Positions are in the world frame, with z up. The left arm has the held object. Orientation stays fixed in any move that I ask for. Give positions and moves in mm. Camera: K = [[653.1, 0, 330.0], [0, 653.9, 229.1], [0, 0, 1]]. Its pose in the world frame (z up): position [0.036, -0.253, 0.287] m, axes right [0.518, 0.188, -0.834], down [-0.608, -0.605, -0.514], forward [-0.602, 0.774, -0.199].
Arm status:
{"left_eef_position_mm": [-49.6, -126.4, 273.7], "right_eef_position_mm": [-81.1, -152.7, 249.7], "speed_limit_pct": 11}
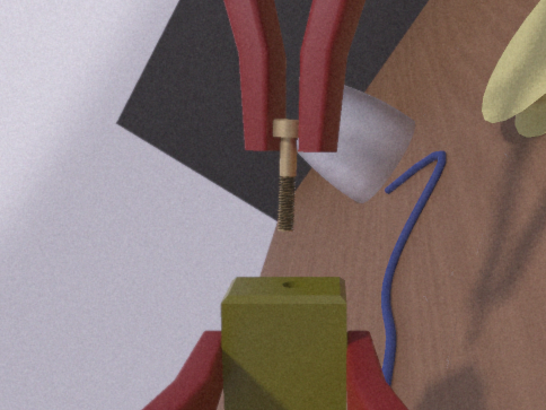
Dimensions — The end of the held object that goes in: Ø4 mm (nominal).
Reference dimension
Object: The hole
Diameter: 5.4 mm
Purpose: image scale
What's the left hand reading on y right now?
-126.4 mm
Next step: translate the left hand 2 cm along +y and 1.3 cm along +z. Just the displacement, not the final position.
[0.0, 20.0, 13.0]
